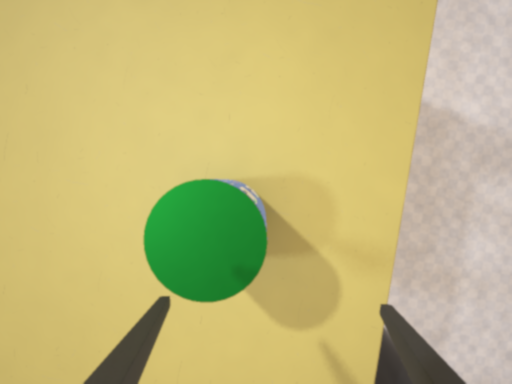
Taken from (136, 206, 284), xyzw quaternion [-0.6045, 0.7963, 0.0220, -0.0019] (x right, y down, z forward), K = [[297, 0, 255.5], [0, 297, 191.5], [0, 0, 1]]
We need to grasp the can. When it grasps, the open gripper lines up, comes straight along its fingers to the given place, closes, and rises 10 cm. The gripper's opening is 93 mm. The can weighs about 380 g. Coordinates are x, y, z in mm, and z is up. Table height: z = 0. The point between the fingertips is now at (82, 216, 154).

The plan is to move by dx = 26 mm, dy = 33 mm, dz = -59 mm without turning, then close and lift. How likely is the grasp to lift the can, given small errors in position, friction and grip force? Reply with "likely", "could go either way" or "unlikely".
likely

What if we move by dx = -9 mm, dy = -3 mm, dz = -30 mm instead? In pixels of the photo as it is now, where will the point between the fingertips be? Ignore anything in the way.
(282, 296)

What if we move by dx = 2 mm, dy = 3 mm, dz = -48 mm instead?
(264, 269)

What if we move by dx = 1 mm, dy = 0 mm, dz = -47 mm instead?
(270, 270)

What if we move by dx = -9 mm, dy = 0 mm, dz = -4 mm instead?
(279, 319)

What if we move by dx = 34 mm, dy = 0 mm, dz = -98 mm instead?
(257, 209)

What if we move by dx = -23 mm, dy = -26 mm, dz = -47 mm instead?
(322, 298)

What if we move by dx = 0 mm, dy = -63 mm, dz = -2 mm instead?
(411, 266)

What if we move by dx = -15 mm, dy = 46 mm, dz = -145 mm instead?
(225, 268)
